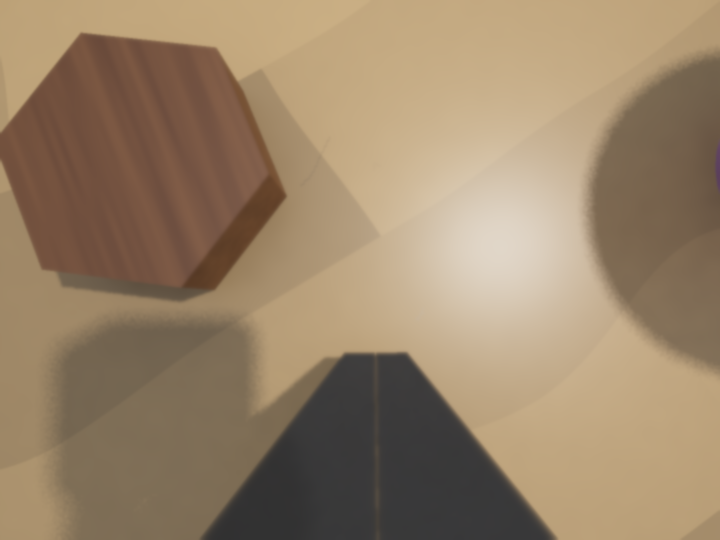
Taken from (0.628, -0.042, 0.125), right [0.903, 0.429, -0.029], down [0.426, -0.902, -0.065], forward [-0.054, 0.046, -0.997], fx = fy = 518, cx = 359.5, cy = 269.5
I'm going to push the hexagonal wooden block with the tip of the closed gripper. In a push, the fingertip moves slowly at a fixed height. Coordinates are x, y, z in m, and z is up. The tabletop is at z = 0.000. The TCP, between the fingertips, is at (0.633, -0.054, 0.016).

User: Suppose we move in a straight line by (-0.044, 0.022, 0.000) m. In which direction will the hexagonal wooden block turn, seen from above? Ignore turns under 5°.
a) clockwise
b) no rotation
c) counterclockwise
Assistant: c
